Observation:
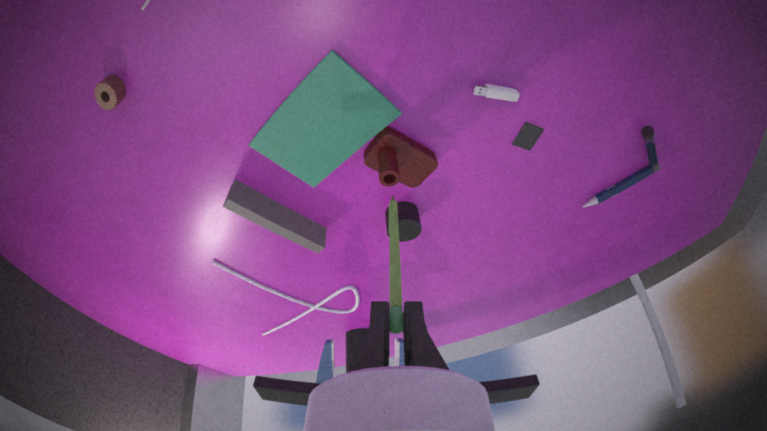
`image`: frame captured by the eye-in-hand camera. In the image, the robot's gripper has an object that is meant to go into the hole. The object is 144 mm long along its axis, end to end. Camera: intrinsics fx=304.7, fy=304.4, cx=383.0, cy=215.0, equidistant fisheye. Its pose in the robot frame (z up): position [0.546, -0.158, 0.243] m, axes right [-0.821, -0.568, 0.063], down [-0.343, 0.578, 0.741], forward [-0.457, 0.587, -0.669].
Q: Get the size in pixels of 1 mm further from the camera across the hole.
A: 0.9

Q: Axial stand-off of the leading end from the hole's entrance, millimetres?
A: 3.0 mm

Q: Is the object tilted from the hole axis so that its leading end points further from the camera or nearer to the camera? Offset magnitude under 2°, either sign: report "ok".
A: Further

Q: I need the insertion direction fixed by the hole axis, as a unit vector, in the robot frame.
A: [0.00, 0.00, -1.00]

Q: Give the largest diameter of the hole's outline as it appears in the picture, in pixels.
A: 13

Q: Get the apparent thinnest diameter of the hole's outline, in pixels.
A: 9

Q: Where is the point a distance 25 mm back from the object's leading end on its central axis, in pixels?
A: (393, 209)

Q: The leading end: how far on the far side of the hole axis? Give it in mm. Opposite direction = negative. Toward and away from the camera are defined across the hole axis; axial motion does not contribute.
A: 16.5

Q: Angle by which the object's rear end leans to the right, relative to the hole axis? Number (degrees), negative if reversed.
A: -2.4

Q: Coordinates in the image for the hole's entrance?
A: (389, 179)

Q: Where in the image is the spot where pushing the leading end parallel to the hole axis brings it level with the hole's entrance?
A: (392, 192)

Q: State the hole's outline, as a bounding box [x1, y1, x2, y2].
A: [383, 174, 395, 183]

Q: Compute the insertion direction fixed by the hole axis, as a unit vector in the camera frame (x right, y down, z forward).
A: [-0.06, -0.74, 0.67]

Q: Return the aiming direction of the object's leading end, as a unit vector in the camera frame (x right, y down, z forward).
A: [0.01, -0.52, 0.86]

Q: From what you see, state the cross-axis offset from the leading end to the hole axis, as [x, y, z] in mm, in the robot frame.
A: [11.5, -11.8, 0.0]

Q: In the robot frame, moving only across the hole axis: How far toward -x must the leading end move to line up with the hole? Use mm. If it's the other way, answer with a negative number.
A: -11.5

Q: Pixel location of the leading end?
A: (392, 195)

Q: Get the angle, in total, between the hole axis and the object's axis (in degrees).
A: 17.4
